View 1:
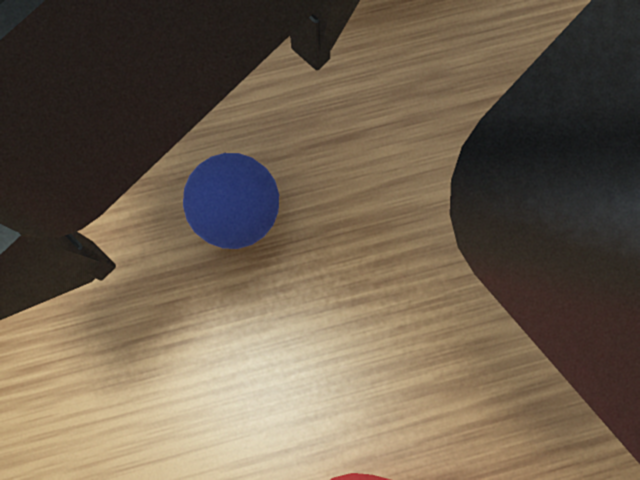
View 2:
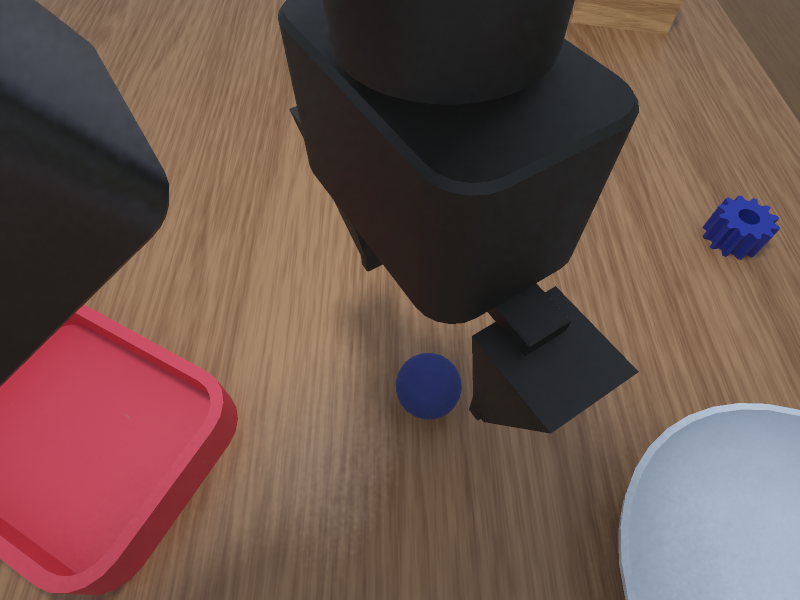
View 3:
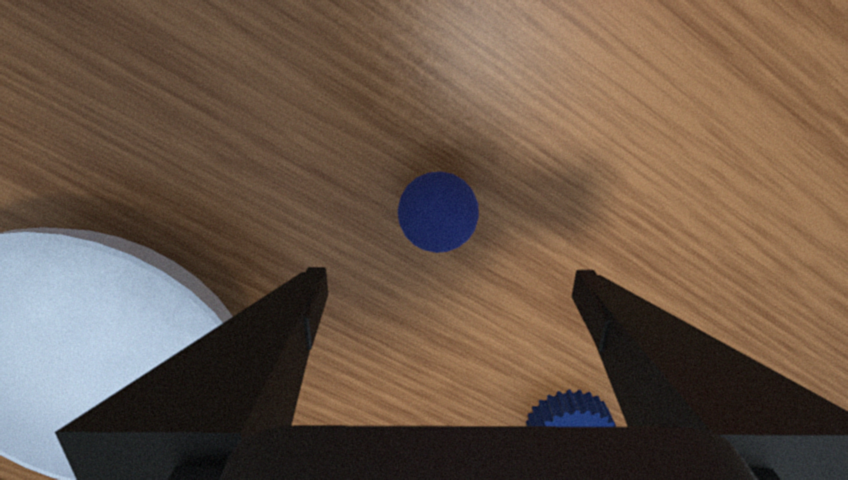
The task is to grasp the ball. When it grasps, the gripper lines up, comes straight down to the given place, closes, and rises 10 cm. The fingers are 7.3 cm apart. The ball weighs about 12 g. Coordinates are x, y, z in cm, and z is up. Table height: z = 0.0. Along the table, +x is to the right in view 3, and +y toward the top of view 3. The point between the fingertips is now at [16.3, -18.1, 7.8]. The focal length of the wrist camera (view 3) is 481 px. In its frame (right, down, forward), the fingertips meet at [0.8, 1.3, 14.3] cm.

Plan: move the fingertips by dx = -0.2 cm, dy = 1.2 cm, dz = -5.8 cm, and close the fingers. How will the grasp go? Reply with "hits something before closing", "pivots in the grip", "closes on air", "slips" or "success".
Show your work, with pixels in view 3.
Open fingertips: [345, 177] and [530, 179]
Their height above the table: 2.0 cm
Way in: clear.
The fingers overlap it by 0.8 cm from their tips.
They meet a corner or a slope.
That's too steep for friction to hold.
Answer: slips

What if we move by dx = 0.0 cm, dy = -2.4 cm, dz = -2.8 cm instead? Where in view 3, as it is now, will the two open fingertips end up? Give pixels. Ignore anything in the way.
[346, 297] and [542, 298]

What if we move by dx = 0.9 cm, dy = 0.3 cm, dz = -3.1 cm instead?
[366, 227] and [573, 229]

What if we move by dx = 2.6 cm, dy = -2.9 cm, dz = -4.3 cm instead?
[418, 286] and [598, 287]
